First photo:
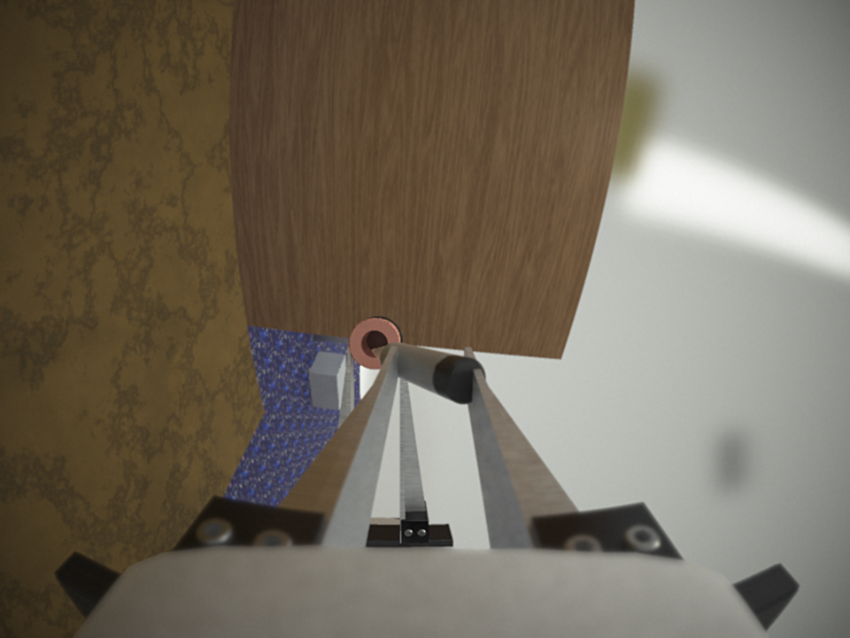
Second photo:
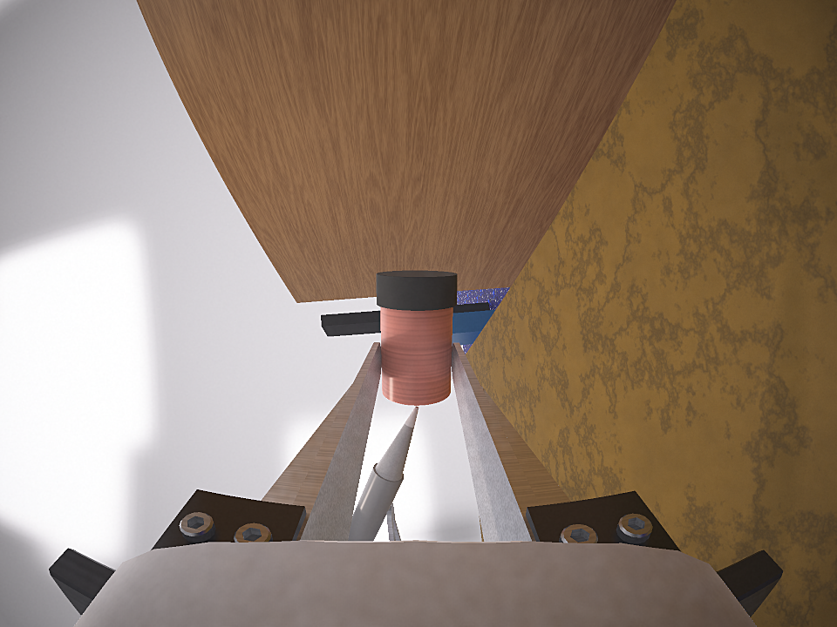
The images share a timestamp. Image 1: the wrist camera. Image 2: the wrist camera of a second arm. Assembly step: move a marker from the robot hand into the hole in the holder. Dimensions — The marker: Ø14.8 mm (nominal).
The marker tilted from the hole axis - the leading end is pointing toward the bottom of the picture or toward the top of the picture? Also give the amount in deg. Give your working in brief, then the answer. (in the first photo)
Leading end at [372, 350]
50 mm back along its center line: [407, 362]
If it were straight, that would be at [364, 360]
The difference has a component of 3.0 px toward the bottom of the picture
At about 2.41 px/mm, that's 3.0 / 2.41 = 1.2 mm
Its tail end leans asin(1.2 / 50) = 1° that way, so its leading end points toward the top of the picture
=> 1° up

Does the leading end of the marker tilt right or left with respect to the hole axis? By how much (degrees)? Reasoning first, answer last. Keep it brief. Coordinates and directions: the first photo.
Leading end at [372, 350]
50 mm back along its center line: [407, 362]
If it were straight, that would be at [364, 360]
The difference has a component of 43.3 px right
At about 2.42 px/mm, that's 43.3 / 2.42 = 17.9 mm
Its tail end leans asin(17.9 / 50) = 21° that way, so its leading end points left
=> 21° left

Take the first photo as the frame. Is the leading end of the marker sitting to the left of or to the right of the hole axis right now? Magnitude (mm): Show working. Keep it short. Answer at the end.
Leading end at [372, 350], hole at [374, 344]
Gap along the axis ≈ 5.7 mm
Pushed straight in, it lands at [373, 349]
Its miss has a component of 0.7 px left
Scale that way ≈ 1.8 px/mm
Offset = 0.7 / 1.8 = 0.4 mm
=> 0.4 mm left

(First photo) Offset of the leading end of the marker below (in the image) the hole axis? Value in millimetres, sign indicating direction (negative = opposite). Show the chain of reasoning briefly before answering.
Leading end at [372, 350], hole at [374, 344]
Gap along the axis ≈ 5.7 mm
Pushed straight in, it lands at [373, 349]
Its miss has a component of 5.7 px toward the bottom of the picture
Scale that way ≈ 1.81 px/mm
Offset = 5.7 / 1.81 = 3.1 mm
=> 3.1

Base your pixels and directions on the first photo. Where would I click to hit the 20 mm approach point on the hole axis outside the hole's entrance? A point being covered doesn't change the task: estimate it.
[371, 346]

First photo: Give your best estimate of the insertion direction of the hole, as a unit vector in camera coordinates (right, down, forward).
[-0.06, 0.03, 1.00]

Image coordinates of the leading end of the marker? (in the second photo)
[417, 407]

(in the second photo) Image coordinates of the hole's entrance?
[416, 391]

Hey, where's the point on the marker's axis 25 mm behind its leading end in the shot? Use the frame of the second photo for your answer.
[396, 454]

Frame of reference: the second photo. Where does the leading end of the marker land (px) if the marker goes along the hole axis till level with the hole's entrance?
[417, 394]
